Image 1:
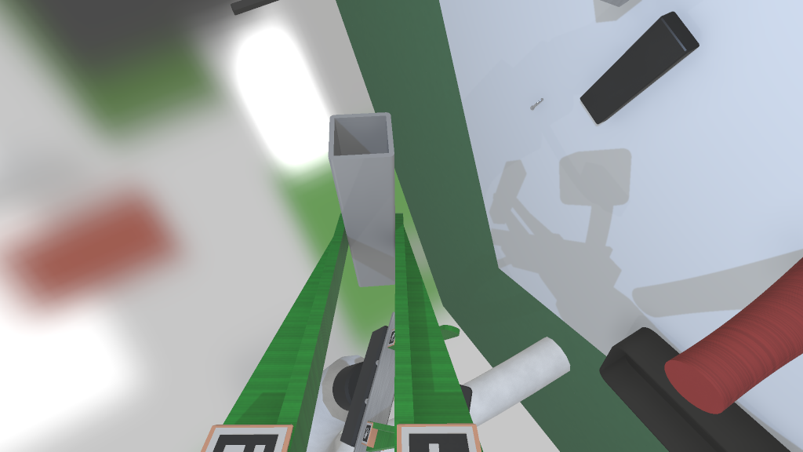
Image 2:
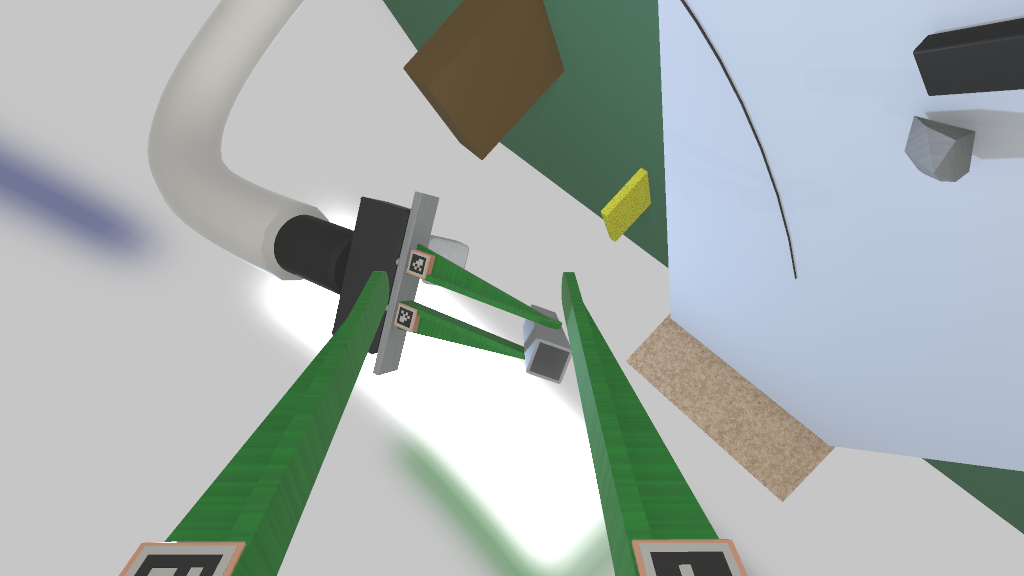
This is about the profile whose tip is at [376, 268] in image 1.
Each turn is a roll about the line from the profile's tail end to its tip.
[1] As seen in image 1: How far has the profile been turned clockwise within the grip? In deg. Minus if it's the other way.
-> -4
